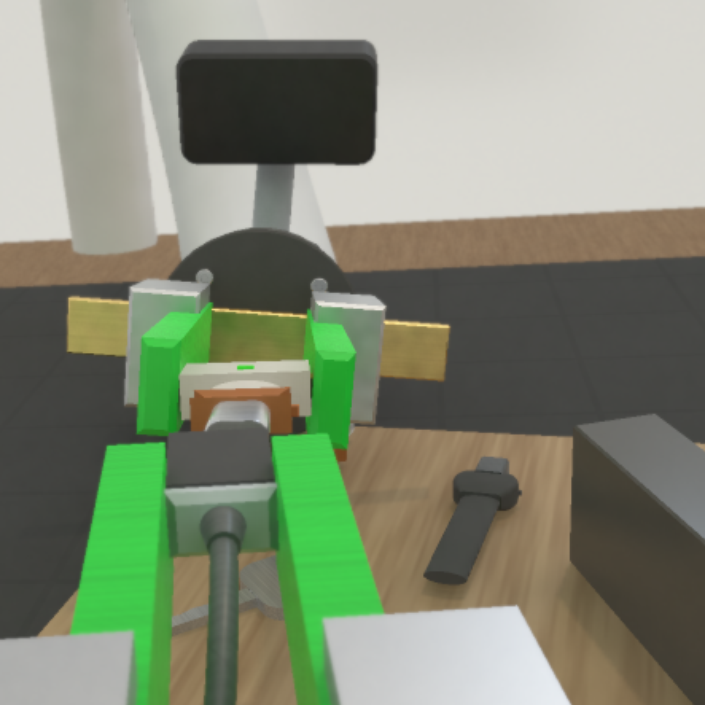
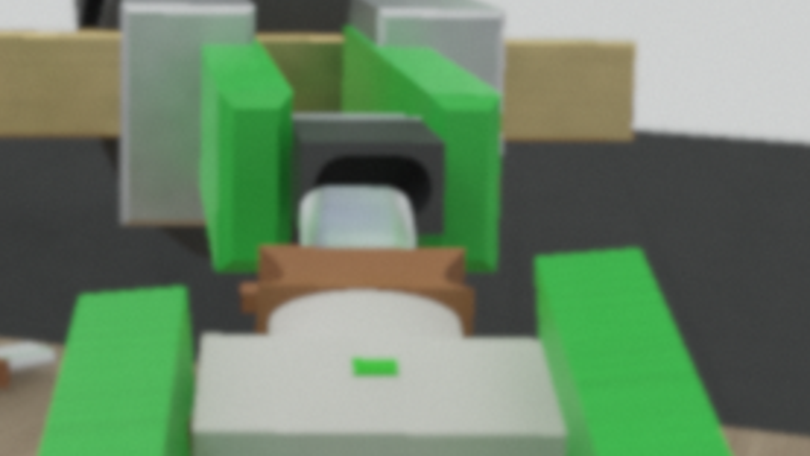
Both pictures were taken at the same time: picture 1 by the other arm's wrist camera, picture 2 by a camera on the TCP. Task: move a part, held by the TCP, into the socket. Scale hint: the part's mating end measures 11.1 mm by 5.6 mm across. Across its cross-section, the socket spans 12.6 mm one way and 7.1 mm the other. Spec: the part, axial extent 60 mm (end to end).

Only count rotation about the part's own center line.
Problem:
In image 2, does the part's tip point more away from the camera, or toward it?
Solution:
Away

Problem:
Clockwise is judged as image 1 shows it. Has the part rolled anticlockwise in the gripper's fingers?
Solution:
Yes
